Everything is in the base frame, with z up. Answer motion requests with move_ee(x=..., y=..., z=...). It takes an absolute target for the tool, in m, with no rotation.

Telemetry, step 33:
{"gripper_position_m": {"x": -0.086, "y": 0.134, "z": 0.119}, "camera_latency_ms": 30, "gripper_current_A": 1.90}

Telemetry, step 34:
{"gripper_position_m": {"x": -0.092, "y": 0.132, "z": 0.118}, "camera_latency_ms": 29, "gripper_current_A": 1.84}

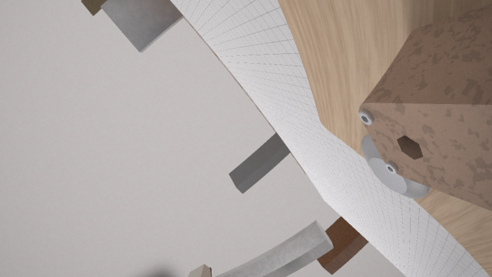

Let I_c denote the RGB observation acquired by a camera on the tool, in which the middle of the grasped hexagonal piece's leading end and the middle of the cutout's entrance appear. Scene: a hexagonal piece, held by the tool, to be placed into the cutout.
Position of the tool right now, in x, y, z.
{"x": -0.092, "y": 0.132, "z": 0.118}
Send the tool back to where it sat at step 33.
move_ee(x=-0.086, y=0.134, z=0.119)
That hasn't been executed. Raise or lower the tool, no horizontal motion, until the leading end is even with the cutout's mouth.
move_ee(x=-0.092, y=0.132, z=0.082)
